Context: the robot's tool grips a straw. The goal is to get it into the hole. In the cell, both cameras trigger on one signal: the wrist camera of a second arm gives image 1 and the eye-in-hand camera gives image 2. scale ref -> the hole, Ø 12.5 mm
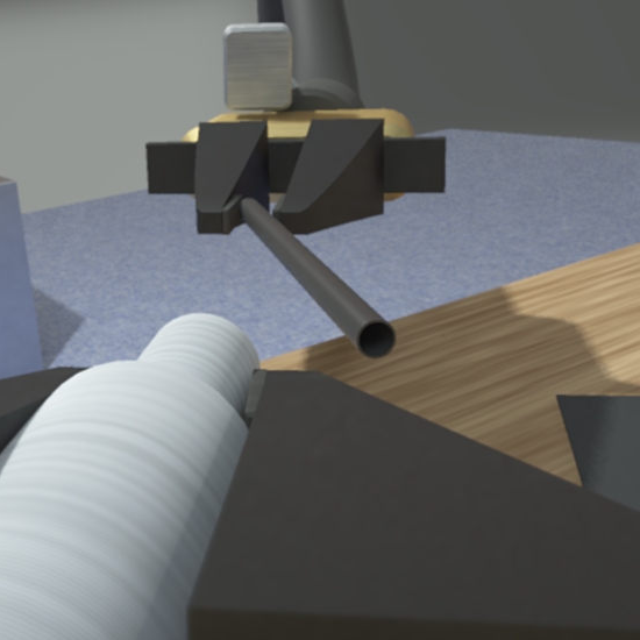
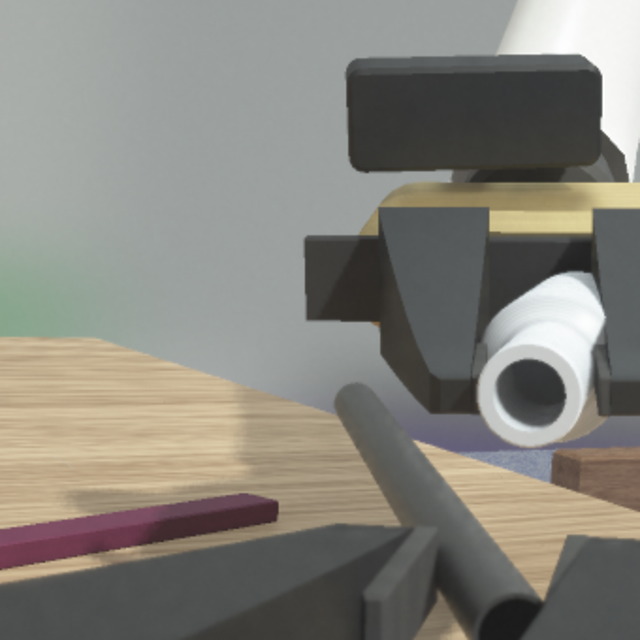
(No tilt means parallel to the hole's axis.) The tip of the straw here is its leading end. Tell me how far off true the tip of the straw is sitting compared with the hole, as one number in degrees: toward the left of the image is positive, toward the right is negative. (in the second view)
19°
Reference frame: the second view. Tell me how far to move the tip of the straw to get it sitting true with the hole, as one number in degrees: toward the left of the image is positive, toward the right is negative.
-19°
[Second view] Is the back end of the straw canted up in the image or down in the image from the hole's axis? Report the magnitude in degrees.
0 deg
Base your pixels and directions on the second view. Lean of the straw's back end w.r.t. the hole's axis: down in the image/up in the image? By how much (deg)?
0 deg
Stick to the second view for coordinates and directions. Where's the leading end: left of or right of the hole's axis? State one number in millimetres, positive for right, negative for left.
-26.4
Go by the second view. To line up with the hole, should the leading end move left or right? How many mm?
right, 26.4 mm
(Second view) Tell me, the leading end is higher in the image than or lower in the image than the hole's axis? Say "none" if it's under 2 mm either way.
none
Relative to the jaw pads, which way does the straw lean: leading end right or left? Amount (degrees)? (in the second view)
left, 19 deg
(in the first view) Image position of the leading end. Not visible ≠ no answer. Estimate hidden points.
(376, 339)
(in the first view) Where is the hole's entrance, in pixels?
(204, 367)
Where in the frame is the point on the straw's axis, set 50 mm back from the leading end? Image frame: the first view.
(306, 267)
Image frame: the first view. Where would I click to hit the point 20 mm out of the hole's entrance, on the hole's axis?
(226, 328)
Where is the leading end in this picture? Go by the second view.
(355, 403)
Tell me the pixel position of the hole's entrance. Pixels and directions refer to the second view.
(529, 395)
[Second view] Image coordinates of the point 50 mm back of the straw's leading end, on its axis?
(396, 463)
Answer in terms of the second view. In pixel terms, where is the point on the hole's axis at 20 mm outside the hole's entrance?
(515, 413)
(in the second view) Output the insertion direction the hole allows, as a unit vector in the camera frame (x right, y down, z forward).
[0.15, -0.08, 0.99]
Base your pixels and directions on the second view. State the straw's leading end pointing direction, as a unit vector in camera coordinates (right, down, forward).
[-0.18, -0.08, 0.98]
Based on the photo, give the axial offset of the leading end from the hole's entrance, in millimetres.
16.6 mm
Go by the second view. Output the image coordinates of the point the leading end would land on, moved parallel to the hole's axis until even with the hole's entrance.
(377, 389)
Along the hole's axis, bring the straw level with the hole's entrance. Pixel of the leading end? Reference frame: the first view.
(374, 374)
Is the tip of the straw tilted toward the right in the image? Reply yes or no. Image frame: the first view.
yes
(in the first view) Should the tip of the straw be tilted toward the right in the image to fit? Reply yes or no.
no
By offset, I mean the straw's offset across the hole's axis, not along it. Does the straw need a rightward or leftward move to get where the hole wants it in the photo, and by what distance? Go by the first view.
Leftward, 25.2 mm
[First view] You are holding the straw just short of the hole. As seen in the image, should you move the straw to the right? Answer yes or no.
No
